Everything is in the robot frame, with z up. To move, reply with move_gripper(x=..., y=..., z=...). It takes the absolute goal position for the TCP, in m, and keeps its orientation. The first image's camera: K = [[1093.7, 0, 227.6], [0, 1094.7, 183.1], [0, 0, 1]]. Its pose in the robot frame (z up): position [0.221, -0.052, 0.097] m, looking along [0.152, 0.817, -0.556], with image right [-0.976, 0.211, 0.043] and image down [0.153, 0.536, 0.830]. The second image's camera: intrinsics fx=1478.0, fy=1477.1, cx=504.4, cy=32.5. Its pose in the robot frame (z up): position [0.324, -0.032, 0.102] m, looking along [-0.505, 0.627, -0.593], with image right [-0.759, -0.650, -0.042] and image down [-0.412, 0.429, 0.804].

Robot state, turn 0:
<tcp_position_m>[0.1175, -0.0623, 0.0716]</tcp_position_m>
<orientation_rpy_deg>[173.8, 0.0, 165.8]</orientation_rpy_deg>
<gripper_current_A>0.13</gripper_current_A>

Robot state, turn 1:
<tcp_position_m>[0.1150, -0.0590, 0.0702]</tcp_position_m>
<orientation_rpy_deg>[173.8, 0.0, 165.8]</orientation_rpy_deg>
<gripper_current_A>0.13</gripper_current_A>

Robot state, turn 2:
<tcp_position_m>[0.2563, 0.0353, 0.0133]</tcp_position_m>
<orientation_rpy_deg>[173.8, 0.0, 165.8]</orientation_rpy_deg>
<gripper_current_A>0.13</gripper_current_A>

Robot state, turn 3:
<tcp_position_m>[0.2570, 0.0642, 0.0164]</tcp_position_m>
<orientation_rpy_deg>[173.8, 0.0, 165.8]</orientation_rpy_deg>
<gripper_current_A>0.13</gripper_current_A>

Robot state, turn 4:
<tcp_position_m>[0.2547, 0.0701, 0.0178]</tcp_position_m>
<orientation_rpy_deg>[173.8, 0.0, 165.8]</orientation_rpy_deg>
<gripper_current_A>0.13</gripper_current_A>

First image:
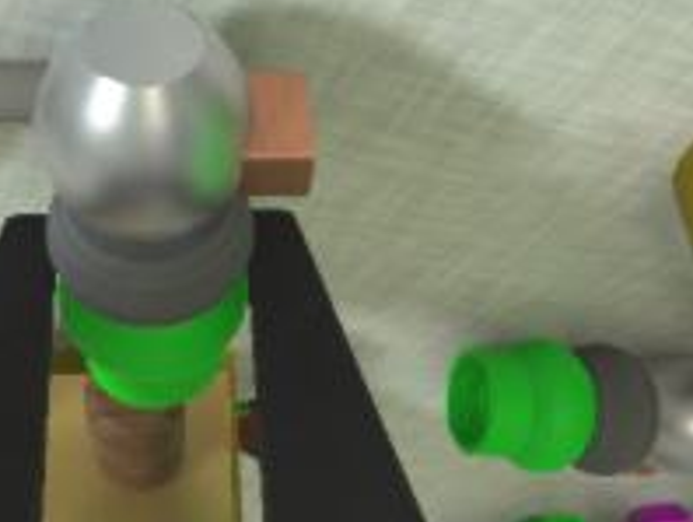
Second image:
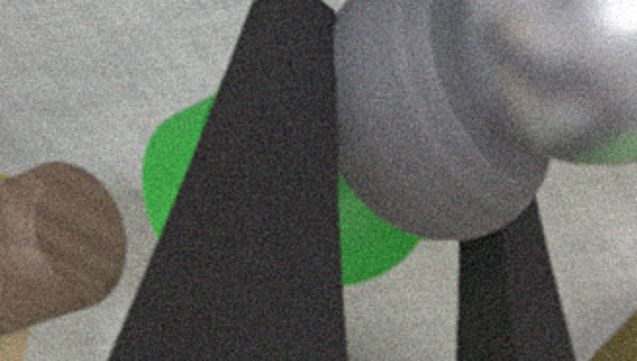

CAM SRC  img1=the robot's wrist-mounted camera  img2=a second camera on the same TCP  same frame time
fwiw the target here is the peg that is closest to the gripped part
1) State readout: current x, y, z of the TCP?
[0.2547, 0.0701, 0.0178]

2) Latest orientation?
[173.8, 0.0, 165.8]

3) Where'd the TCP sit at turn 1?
[0.1150, -0.0590, 0.0702]

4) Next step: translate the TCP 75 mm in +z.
move_gripper(x=0.2547, y=0.0701, z=0.0928)
